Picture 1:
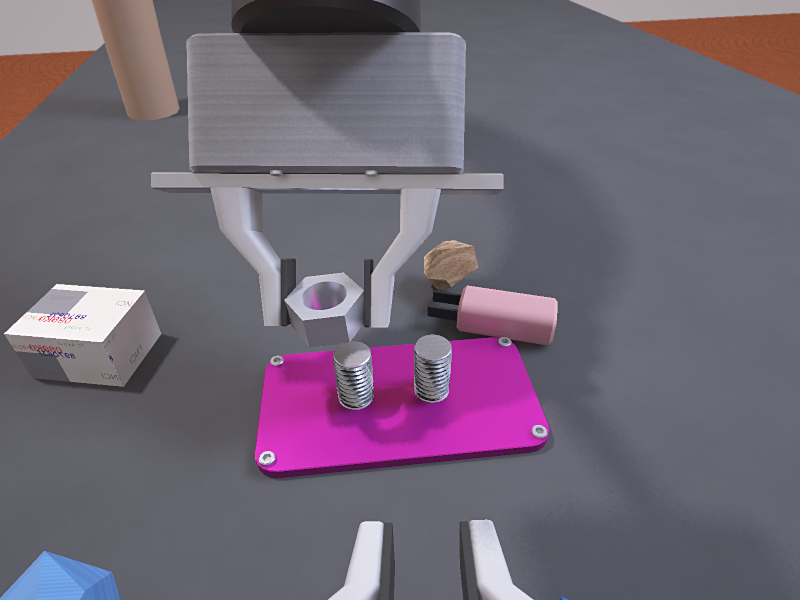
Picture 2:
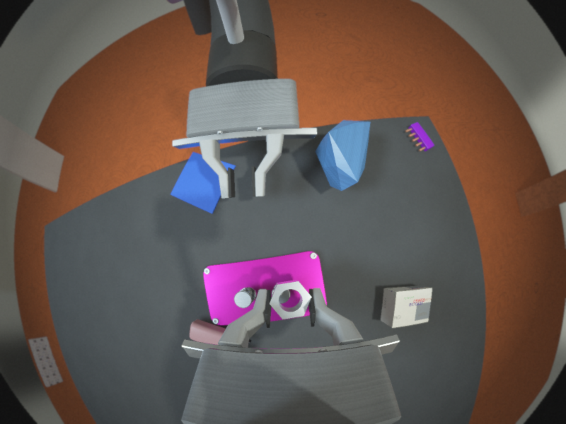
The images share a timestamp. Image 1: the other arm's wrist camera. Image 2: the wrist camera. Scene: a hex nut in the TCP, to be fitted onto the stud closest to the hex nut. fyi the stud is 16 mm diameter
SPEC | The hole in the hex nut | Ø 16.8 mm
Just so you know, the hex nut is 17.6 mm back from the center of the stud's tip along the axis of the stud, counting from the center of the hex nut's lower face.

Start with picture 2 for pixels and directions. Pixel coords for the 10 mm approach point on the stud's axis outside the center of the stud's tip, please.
(280, 297)
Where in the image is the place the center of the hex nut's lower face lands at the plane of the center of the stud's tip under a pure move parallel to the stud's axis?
(289, 293)
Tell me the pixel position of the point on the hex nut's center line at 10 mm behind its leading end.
(290, 299)
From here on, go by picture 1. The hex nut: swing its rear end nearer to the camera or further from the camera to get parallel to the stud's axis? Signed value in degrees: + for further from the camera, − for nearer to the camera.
0.5
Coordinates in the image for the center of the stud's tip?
(352, 353)
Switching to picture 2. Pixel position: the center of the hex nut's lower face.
(289, 297)
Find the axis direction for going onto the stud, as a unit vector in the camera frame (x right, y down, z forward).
[0.04, 0.23, 0.97]
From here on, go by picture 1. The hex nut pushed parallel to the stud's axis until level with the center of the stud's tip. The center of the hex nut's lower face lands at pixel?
(334, 355)
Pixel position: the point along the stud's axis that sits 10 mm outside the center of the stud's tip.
(350, 334)
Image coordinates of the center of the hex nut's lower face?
(330, 322)
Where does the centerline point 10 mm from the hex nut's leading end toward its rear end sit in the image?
(325, 302)
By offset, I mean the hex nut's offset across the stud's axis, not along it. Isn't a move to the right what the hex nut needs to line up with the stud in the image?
Yes
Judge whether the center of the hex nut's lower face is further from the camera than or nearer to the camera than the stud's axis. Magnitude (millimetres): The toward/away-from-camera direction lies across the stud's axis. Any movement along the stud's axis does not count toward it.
0.0 mm
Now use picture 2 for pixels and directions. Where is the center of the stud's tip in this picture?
(280, 295)
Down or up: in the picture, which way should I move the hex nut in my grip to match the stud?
down
